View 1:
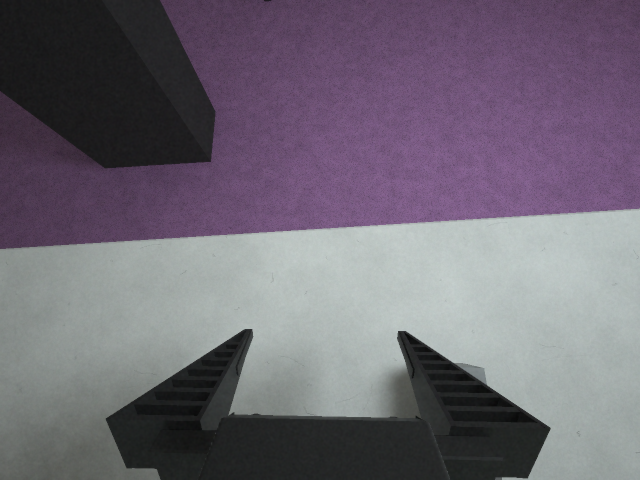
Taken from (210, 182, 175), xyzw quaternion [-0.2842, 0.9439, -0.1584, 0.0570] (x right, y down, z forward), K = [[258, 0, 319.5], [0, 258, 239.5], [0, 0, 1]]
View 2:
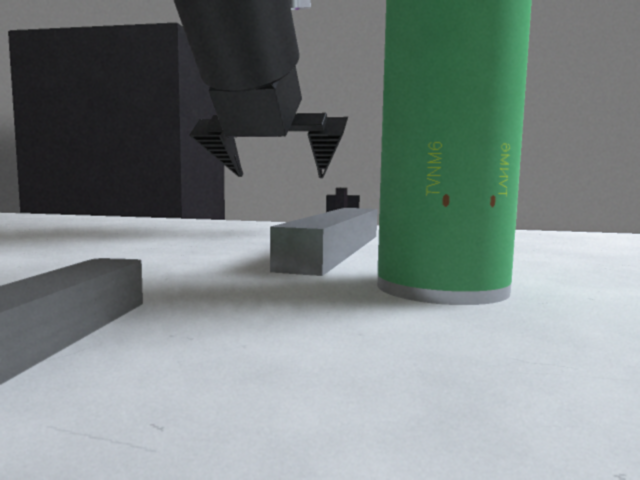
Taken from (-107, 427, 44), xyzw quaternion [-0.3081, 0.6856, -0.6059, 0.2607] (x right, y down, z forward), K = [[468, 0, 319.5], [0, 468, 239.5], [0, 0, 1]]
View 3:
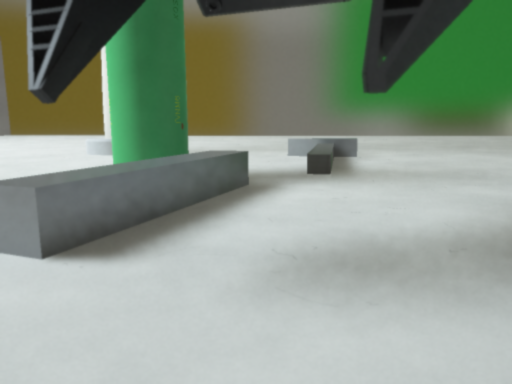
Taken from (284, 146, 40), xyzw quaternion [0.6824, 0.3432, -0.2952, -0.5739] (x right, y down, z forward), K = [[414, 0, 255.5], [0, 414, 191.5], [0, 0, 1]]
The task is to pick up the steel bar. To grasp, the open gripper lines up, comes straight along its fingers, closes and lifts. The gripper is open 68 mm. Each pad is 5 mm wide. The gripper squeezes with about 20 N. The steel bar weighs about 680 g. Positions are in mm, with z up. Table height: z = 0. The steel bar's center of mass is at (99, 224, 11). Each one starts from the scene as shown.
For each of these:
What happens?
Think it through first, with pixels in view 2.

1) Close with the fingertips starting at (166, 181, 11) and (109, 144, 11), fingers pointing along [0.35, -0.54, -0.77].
Open fingertips: (316, 220) and (403, 223)
Their height above the table: 11 mm
Way in: clear.
The fingers overlap it by 15 mm from their tips.
Width at the pads: 25 mm
Once gripped, the pads press on it head-on.
Weight: about 680 g
Center of mass: (336, 232)
That's more twist than the pads can resist.
Answer: It swings in the fingers, since they grip too far from its center of mass.

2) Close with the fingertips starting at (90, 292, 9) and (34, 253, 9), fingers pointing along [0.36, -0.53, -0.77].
Open fingertips: (253, 246) and (387, 253)
Their height above the table: 9 mm
Way in: a finger hits the can at (396, 117).
Answer: A finger hits the can on the way in.
